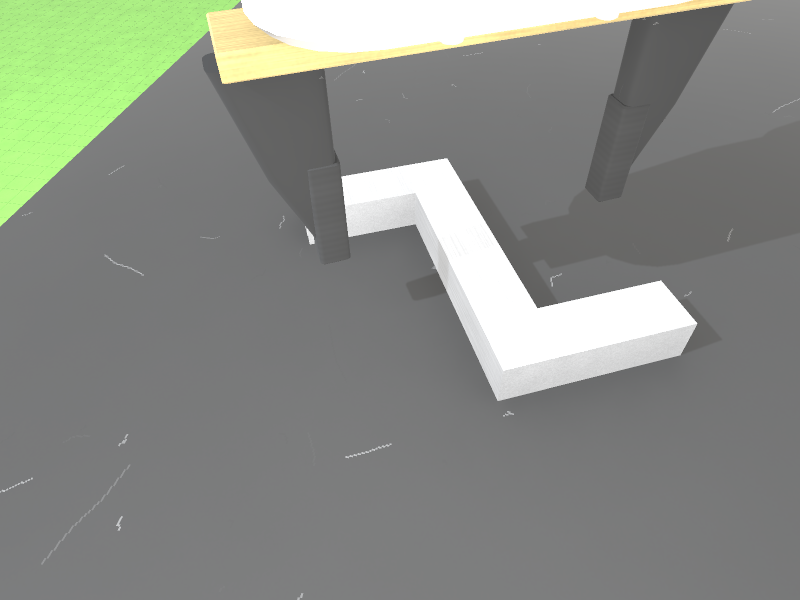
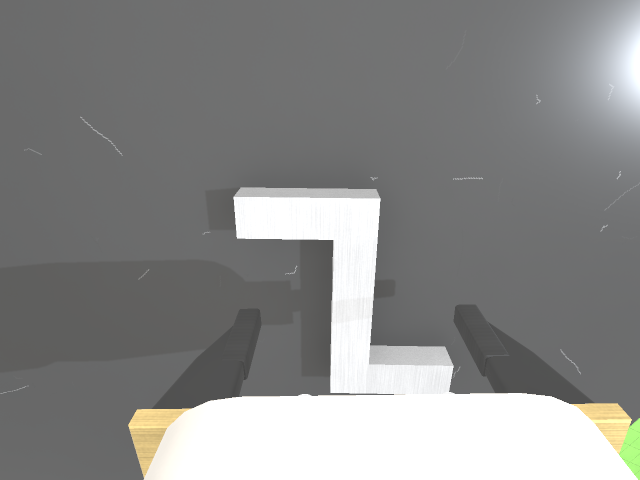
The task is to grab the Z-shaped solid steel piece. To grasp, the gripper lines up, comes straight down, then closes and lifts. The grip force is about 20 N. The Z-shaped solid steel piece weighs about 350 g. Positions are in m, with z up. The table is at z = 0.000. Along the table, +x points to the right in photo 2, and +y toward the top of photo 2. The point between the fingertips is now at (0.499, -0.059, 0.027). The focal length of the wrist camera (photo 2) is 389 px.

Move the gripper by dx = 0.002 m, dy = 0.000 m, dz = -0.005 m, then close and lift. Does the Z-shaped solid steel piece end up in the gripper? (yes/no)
no
